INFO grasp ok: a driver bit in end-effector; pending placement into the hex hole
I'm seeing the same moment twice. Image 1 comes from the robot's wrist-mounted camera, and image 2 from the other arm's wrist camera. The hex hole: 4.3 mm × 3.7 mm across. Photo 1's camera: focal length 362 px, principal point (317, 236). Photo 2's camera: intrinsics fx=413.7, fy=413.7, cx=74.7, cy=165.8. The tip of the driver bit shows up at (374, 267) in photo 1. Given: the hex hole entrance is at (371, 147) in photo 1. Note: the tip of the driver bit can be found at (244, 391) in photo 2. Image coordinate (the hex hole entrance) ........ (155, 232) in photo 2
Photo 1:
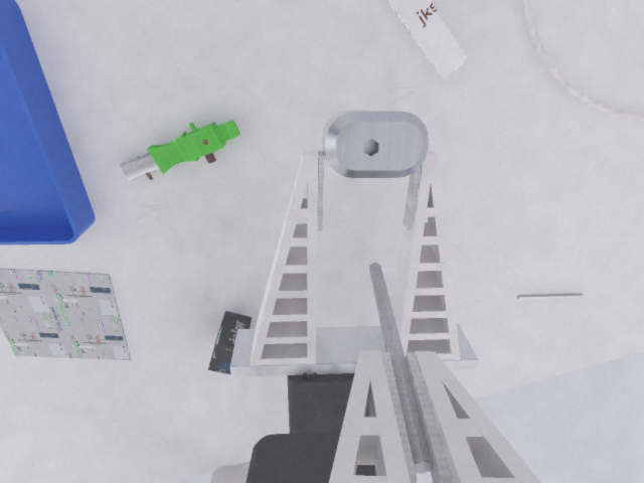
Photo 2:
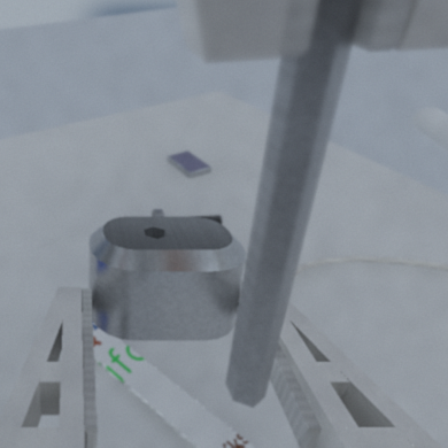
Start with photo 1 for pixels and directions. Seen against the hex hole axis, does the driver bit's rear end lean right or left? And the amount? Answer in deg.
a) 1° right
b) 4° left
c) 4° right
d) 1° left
b

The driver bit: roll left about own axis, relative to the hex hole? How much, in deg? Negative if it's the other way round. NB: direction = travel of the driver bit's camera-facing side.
+4

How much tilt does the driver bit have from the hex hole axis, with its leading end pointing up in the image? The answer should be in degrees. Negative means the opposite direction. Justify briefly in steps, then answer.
Leading end at (374, 267)
50 mm back along its center line: (415, 437)
If it were straight, that would be at (440, 404)
The difference has a component of 35.8 px down in the image
At about 4.95 px/mm, that's 35.8 / 4.95 = 7.2 mm
Its rear end leans asin(7.2 / 50) = 8° that way, so its leading end points up in the image
Final answer: +8

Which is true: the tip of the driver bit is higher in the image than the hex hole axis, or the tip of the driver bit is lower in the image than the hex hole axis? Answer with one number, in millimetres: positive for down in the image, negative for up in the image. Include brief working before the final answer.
Leading end at (374, 267), hex hole at (371, 147)
Gap along the axis ≈ 0.4 mm
Pushed straight in, it lands at (374, 266)
Its miss has a component of 118.8 px down in the image
Scale that way ≈ 3.61 px/mm
Offset = 118.8 / 3.61 = 32.9 mm
Final answer: +32.9

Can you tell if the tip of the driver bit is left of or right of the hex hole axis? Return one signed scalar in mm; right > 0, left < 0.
+2.6

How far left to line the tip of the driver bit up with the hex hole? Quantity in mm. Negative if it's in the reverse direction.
+2.6
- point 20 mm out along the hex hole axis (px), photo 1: (390, 158)
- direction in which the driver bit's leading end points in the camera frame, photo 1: [0.01, -0.47, 0.88]
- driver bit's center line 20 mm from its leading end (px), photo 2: (278, 225)
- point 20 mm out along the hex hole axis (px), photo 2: (163, 119)
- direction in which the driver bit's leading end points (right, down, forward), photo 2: [0.06, 0.88, 0.47]
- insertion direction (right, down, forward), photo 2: [0.00, 0.94, 0.33]
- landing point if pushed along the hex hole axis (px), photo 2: (244, 394)
